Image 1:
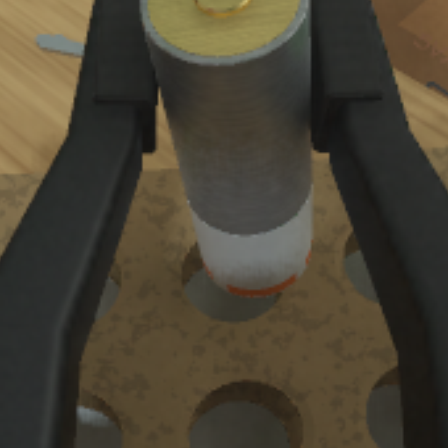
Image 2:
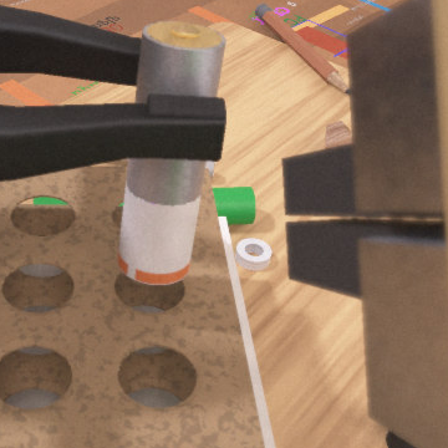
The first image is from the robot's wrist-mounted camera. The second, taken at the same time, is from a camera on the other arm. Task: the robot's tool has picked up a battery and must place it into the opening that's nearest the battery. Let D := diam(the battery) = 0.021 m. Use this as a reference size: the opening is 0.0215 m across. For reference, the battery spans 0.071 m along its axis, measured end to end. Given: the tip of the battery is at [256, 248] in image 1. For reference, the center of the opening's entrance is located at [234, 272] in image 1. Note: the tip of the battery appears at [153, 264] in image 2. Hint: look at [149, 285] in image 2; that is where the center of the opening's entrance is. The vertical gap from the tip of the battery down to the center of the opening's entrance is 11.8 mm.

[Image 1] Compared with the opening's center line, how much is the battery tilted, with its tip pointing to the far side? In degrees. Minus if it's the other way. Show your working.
Tip at [256, 248]
50 mm back along its center line: [237, 93]
If it were straight, that would be at [286, 103]
The difference has a component of 3.5 px to the far side
At about 5.86 px/mm, that's 3.5 / 5.86 = 0.6 mm
Its upper end leans asin(0.6 / 50) = 1° that way, so its tip points to the near side
Final answer: -1
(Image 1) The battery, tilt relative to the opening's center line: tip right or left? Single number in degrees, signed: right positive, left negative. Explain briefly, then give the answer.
Tip at [256, 248]
50 mm back along its center line: [237, 93]
If it were straight, that would be at [286, 103]
The difference has a component of 50.8 px left
At about 7.1 px/mm, that's 50.8 / 7.1 = 7.2 mm
Its upper end leans asin(7.2 / 50) = 8° that way, so its tip points right
Final answer: 8
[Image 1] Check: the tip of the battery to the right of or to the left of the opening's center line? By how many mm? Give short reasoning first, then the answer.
Tip at [256, 248], opening at [234, 272]
Gap along the axis ≈ 11.8 mm
Pushed straight in, it lands at [251, 271]
Its miss has a component of 16.4 px right
Scale that way ≈ 4.9 px/mm
Offset = 16.4 / 4.9 = 3.3 mm
Final answer: right, 3.3 mm
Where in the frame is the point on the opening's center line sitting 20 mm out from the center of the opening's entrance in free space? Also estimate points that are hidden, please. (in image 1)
[241, 231]
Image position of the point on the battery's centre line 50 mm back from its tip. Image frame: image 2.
[174, 107]
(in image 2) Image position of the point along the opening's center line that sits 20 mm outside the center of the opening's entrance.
[154, 235]
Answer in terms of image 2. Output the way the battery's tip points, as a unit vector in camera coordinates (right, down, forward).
[-0.11, 0.87, 0.49]
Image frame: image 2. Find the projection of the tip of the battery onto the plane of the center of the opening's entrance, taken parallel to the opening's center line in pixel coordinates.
[150, 293]
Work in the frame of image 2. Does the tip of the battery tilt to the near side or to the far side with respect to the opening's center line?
near side
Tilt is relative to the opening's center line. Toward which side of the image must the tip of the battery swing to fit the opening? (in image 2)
Right
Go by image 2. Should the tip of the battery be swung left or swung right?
It should be swung right.
